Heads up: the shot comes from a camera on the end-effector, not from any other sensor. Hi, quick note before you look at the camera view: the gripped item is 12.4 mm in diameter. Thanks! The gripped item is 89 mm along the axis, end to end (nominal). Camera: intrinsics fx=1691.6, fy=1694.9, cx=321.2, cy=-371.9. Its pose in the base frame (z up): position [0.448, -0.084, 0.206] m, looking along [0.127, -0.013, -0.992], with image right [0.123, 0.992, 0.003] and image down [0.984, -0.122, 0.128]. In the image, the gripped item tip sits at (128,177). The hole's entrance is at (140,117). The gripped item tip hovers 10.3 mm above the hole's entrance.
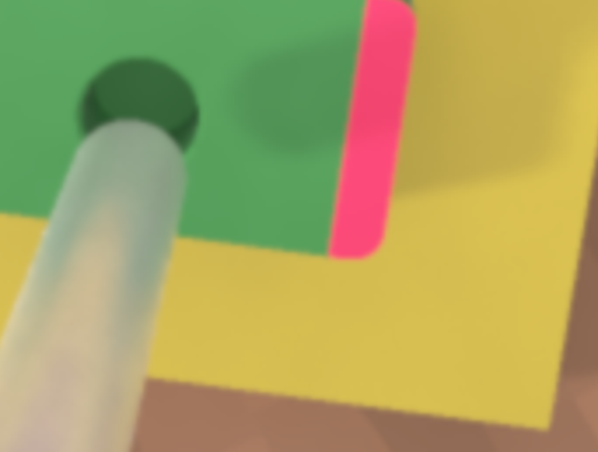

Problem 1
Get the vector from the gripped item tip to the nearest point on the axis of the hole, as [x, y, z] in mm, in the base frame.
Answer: [-2.2, 0.4, 0.0]
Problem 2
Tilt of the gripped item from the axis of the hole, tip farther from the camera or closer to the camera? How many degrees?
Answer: Farther, 4.4°
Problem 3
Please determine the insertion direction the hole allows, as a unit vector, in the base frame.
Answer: [0.00, 0.00, -1.00]
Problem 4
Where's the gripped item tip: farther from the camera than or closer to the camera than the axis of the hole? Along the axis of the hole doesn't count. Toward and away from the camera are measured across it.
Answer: Farther
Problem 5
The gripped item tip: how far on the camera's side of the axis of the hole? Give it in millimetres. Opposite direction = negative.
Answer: -2.2
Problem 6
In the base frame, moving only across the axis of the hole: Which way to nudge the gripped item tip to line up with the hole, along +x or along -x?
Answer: -x
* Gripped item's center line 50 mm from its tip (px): (55,417)
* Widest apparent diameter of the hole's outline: 118 px
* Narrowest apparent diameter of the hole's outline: 112 px
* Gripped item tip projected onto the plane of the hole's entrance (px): (138,136)
